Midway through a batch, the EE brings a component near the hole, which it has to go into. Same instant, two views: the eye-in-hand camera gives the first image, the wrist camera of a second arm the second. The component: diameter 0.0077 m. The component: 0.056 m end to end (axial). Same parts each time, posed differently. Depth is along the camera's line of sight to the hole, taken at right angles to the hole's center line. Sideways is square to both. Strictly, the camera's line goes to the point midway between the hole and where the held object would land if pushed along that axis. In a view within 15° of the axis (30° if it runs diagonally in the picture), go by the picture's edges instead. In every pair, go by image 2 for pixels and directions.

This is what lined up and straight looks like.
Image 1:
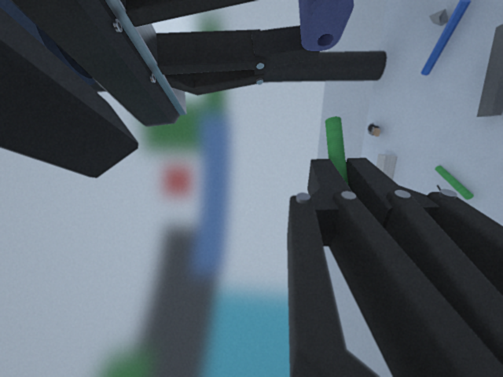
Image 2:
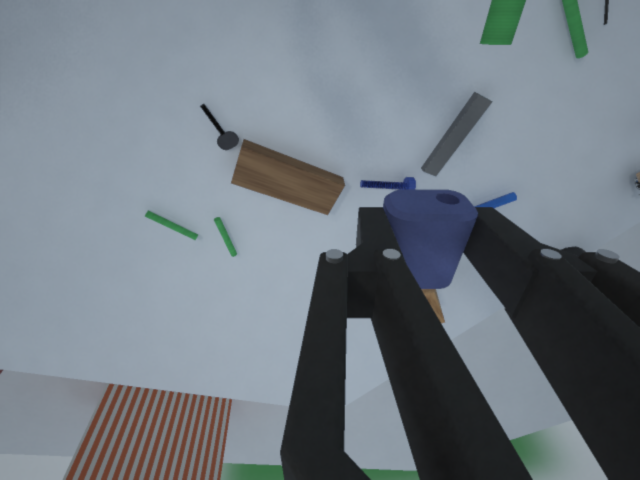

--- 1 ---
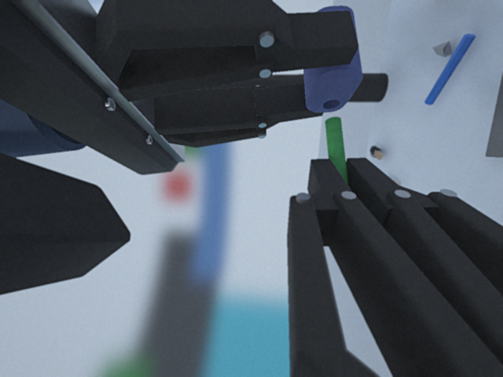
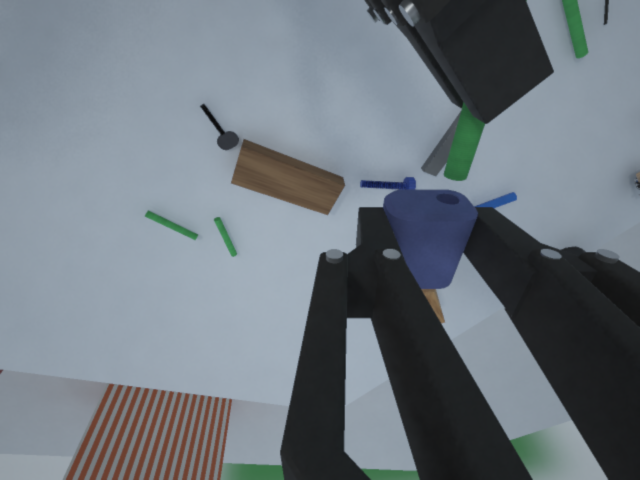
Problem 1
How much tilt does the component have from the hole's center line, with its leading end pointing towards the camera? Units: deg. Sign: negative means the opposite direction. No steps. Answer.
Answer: 0
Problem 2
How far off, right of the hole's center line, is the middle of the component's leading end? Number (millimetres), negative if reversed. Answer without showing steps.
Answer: 0
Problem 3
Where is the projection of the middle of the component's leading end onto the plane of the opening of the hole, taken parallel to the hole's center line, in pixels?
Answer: (448, 198)

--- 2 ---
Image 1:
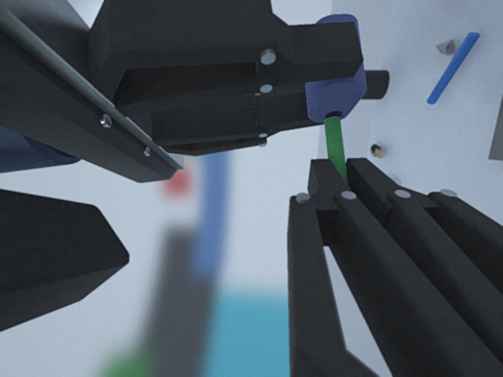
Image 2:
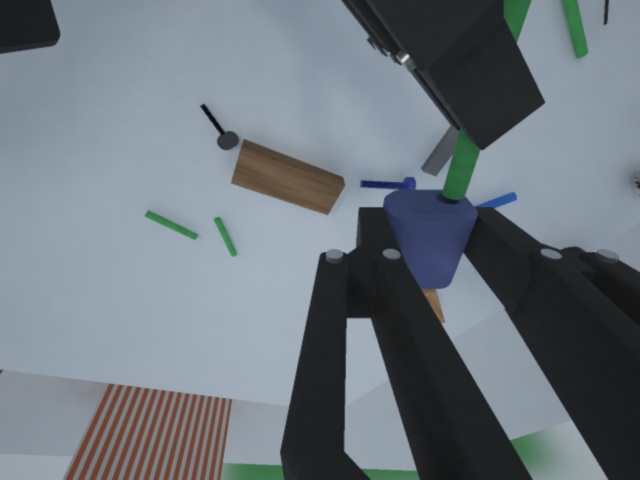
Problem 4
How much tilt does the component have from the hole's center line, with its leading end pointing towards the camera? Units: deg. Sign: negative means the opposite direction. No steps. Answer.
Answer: 0
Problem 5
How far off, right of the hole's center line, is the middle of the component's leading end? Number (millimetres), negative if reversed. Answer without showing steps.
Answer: 1
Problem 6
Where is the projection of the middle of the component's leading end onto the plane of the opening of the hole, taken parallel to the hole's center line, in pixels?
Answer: (451, 199)

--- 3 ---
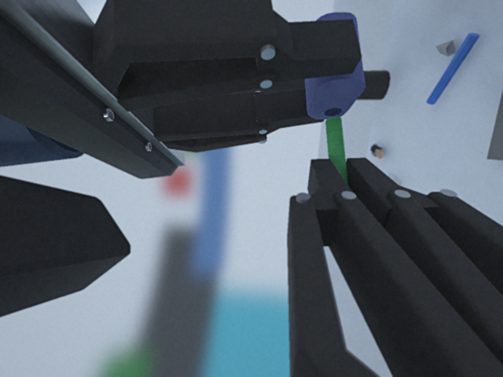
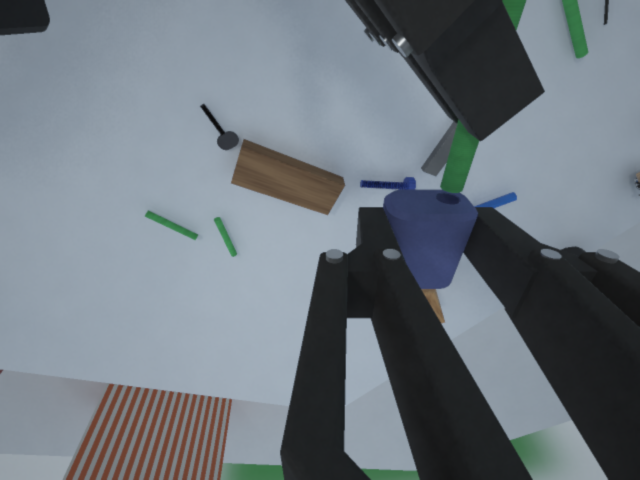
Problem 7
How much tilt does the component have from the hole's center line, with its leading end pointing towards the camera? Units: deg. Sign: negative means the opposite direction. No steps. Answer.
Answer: 0
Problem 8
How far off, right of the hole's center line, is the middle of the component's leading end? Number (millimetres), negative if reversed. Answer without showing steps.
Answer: 0
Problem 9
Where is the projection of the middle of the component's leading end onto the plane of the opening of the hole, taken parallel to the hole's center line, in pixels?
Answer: (448, 198)

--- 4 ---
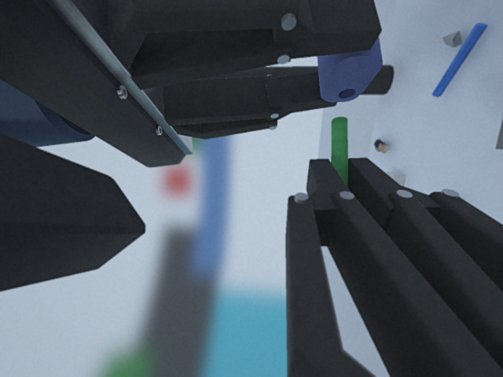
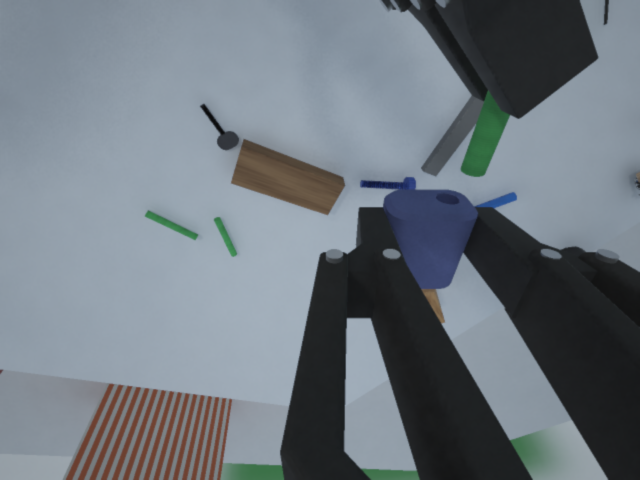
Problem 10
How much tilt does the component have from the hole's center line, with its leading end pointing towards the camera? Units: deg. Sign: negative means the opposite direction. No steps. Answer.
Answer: -6
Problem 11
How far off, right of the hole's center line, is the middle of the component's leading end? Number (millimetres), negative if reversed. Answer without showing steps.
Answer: 5
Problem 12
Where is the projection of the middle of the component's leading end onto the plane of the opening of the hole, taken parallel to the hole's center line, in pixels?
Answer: (461, 203)

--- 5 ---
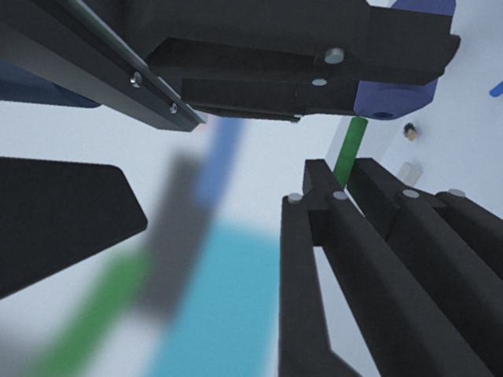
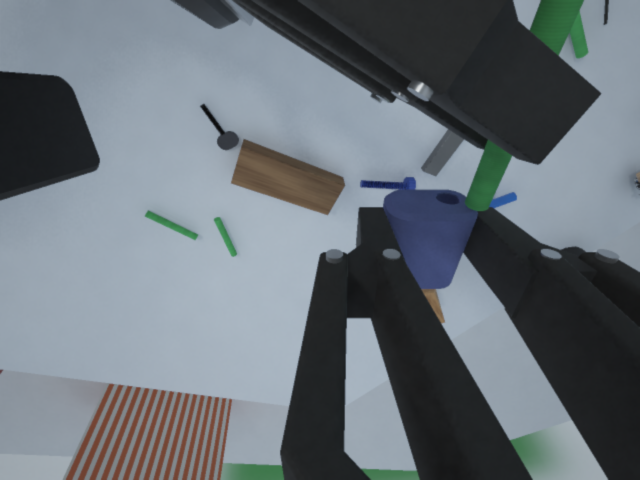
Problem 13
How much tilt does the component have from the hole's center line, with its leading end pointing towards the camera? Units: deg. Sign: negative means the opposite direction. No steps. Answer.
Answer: -9
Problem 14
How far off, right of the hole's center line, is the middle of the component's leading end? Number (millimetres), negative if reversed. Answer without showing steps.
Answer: 9
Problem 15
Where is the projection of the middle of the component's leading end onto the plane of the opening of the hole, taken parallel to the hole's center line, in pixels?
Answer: (475, 207)
